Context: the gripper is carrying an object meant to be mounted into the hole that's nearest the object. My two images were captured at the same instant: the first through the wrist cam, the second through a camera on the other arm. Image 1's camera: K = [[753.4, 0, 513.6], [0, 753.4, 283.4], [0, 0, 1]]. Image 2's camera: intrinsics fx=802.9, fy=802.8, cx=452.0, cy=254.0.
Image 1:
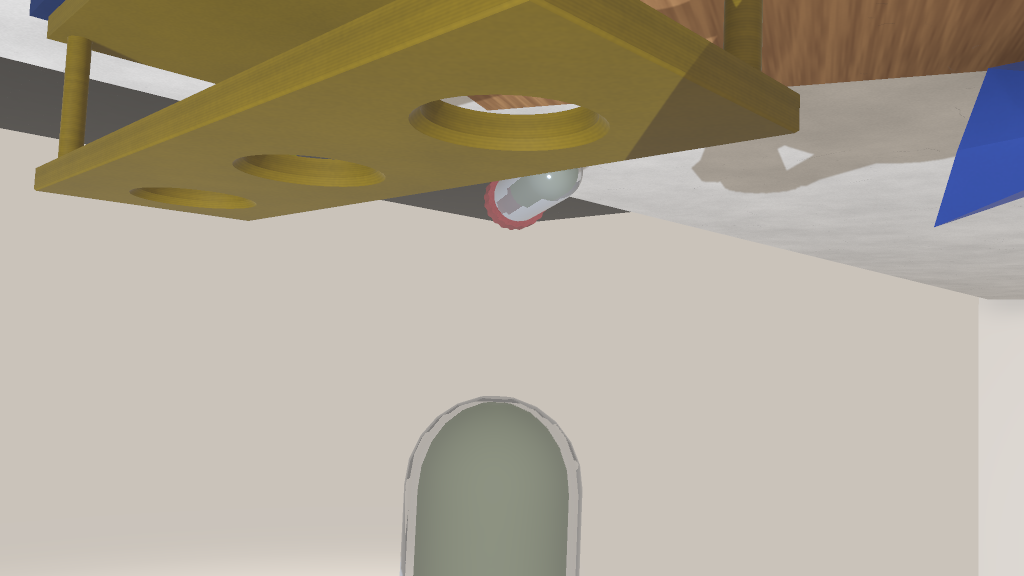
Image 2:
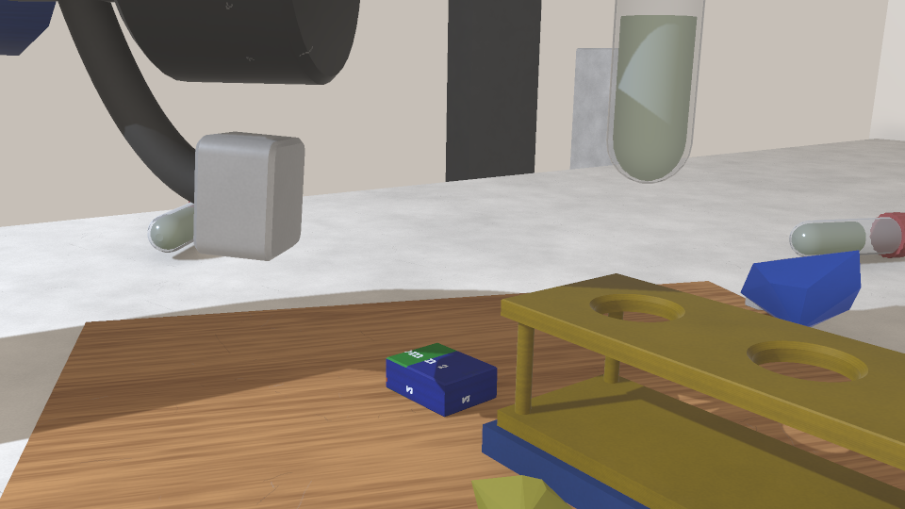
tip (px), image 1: [497, 397]
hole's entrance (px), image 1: [509, 126]
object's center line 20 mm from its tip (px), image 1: [490, 551]
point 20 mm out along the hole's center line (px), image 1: [502, 273]
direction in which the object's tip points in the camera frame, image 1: [0.04, -1.00, 0.07]
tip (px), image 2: [645, 182]
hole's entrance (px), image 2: [636, 307]
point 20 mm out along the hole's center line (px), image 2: [641, 240]
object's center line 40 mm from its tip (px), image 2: [657, 34]
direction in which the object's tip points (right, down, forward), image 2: [-0.02, 0.97, 0.24]
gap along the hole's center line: 36.6 mm
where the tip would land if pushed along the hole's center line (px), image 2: [636, 307]
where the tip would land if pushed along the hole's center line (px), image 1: [509, 126]
